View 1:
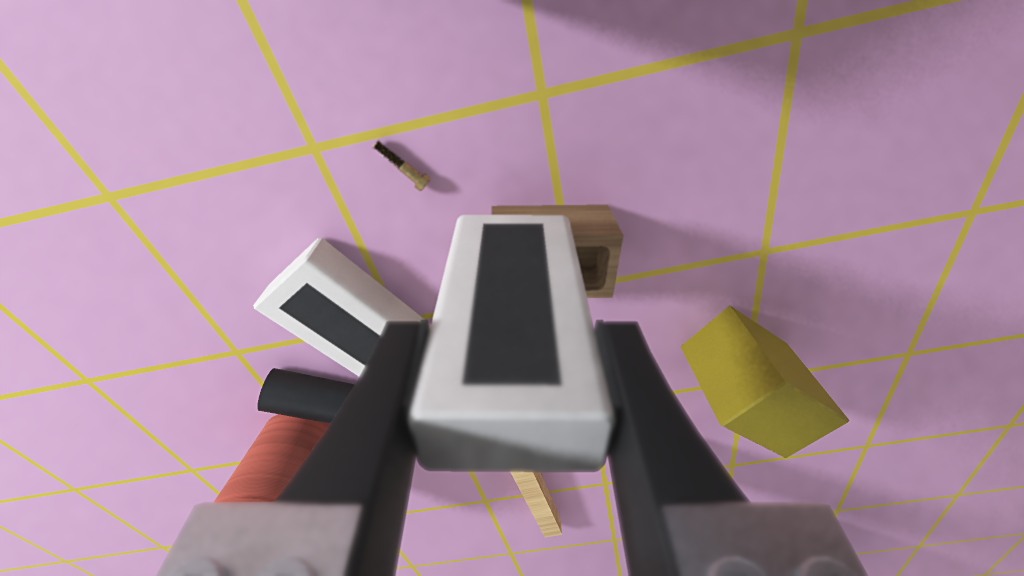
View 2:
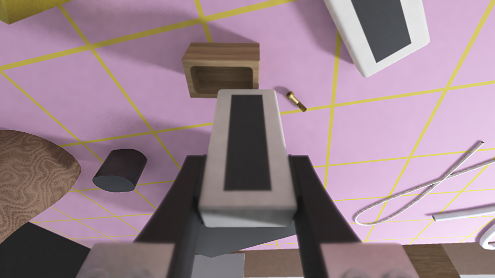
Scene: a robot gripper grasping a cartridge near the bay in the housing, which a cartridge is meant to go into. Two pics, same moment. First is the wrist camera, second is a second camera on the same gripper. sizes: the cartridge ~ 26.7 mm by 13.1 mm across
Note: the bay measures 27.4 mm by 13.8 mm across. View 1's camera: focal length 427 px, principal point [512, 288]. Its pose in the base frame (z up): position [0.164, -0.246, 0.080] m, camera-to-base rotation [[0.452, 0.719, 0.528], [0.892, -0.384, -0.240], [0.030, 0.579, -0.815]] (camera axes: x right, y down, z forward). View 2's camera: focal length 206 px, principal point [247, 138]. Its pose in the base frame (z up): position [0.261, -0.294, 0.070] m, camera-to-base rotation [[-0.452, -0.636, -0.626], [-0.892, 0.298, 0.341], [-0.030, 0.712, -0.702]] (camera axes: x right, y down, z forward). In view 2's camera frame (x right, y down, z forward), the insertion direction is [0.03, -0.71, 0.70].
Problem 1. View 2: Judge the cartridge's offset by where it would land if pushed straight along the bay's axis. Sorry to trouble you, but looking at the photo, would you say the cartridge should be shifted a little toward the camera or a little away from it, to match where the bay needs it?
toward

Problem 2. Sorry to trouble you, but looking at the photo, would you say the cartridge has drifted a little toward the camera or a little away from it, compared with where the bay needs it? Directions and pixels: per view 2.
away

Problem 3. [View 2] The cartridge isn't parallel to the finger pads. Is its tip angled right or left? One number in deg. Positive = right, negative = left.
0

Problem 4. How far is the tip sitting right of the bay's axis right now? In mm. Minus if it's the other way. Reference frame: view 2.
12.4

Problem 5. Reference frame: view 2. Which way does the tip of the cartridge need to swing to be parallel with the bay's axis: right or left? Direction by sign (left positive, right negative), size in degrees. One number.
-2

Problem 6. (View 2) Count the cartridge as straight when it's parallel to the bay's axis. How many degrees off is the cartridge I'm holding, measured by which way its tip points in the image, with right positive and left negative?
-2°

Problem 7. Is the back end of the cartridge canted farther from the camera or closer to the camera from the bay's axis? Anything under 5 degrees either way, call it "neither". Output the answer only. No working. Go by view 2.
neither

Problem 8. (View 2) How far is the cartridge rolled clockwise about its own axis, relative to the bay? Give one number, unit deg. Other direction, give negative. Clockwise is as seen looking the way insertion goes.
0
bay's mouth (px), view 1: [555, 269]
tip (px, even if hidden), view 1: [513, 238]
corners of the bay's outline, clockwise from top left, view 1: [502, 247], [611, 246], [604, 290], [503, 292]
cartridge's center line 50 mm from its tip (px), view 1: [511, 399]
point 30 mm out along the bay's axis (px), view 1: [571, 350]
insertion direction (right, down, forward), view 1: [-0.03, -0.58, 0.81]
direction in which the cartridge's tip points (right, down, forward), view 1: [0.01, -0.58, 0.81]
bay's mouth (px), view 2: [222, 80]
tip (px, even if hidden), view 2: [246, 100]
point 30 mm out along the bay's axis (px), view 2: [212, 125]
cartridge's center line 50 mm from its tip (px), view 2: [247, 193]
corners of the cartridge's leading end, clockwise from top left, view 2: [219, 89], [274, 89], [272, 110], [221, 110]
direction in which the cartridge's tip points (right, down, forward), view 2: [-0.01, -0.71, 0.70]
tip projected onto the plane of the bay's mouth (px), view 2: [246, 99]
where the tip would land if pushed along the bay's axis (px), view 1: [513, 237]
